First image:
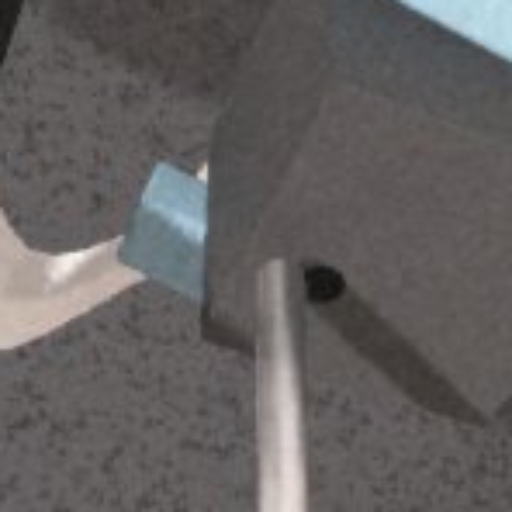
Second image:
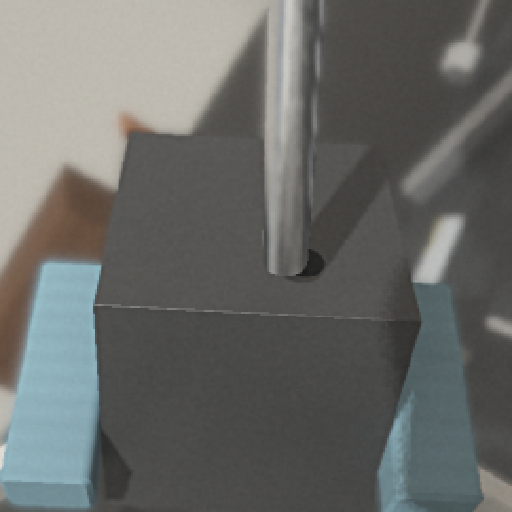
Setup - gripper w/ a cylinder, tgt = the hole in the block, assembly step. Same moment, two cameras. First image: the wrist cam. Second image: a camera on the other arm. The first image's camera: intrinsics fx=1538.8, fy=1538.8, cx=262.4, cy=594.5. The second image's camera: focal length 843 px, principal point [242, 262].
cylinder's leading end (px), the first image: [281, 279]
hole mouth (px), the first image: [321, 284]
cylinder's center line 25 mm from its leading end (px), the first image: [282, 487]
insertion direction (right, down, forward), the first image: [0.01, -0.79, 0.61]
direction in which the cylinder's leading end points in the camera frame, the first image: [0.00, -0.75, 0.67]
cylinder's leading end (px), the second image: [284, 260]
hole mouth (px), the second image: [303, 262]
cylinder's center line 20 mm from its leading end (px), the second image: [294, 54]
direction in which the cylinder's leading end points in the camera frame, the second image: [0.00, 0.75, 0.66]
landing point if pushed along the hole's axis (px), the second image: [279, 294]
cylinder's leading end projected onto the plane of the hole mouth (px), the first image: [281, 248]
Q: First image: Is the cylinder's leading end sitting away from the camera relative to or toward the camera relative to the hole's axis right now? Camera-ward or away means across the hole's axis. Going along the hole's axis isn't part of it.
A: toward
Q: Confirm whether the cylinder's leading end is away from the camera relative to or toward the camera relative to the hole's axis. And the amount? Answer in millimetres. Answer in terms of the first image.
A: toward, 4.2 mm
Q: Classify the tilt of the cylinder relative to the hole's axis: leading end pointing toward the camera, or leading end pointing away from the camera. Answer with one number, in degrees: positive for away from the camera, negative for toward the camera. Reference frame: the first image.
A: 4
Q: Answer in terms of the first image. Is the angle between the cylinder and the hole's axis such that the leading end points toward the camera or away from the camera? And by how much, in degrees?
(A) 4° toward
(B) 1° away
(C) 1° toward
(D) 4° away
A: D
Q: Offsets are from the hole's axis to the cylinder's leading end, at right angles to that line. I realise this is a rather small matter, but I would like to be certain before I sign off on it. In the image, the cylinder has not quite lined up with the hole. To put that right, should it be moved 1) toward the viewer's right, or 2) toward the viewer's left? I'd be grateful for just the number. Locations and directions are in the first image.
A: 1
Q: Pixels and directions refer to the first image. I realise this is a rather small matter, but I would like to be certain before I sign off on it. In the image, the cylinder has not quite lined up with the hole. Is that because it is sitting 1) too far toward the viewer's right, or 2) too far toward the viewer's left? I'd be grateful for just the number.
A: 2
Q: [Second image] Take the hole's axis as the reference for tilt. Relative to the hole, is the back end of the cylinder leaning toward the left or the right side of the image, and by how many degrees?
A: Toward the left side, 4 degrees
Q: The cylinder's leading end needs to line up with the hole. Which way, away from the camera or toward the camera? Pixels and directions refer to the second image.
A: away
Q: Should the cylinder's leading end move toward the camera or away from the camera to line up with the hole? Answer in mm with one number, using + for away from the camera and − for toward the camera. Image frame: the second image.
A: 5.1
